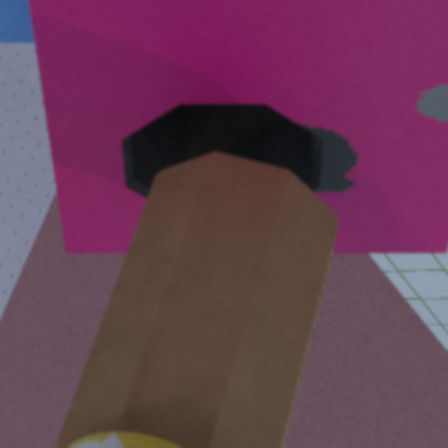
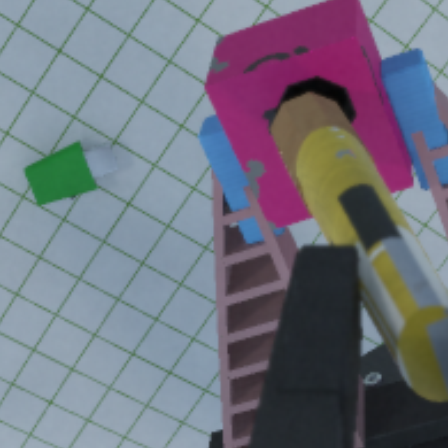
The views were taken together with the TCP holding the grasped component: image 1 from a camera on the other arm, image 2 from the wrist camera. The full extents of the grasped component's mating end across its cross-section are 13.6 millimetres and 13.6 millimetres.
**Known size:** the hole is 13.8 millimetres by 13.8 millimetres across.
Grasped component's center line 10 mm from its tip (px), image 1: (210,329)
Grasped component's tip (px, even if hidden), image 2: (306,126)
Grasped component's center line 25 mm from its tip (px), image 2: (338,182)
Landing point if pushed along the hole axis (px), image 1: (245,163)
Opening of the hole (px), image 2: (315,112)
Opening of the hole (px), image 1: (222,163)
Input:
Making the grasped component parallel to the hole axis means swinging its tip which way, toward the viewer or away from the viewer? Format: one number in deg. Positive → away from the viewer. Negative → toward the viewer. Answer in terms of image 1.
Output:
-1
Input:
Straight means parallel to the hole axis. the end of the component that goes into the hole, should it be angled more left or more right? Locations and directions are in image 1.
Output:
left
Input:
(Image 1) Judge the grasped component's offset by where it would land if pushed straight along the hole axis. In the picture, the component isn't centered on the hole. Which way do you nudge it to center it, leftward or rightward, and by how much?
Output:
Leftward, 1.8 mm
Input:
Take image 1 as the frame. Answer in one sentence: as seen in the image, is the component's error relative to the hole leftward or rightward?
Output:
Its error is rightward.
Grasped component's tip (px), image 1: (246,212)
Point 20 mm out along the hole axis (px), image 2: (312,163)
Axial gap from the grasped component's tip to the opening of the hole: 4.4 mm
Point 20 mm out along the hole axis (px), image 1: (222,412)
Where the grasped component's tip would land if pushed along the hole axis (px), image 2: (307,116)
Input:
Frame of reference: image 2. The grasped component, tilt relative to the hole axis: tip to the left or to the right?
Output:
Left
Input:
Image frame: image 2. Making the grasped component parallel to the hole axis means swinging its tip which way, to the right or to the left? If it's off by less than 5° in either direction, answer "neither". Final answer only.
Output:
Right
